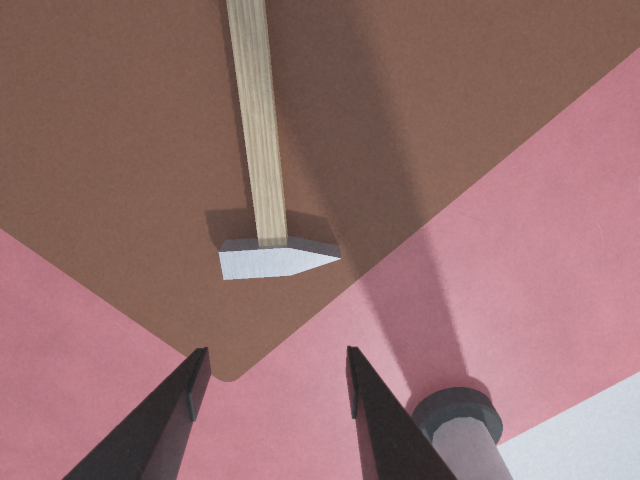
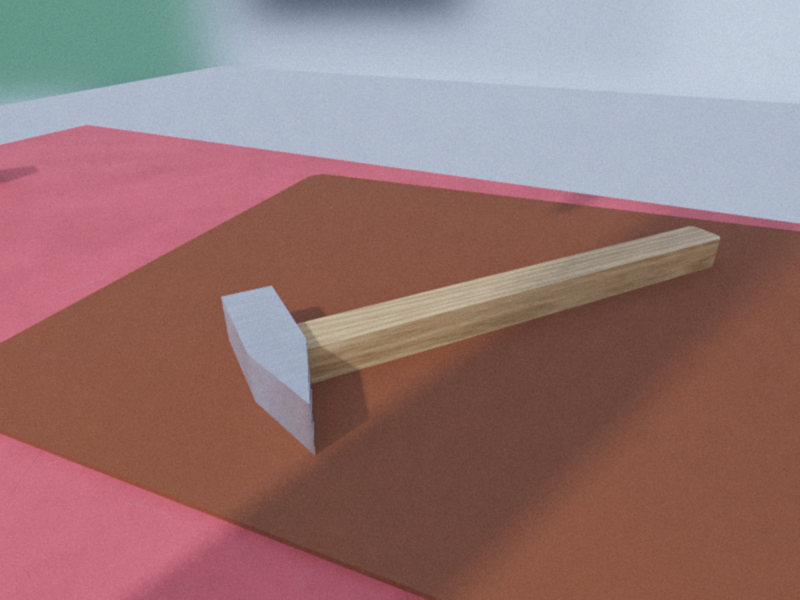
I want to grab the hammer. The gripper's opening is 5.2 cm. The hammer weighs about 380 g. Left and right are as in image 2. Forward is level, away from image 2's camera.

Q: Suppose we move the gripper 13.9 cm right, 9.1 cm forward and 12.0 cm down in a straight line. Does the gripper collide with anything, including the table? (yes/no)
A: no
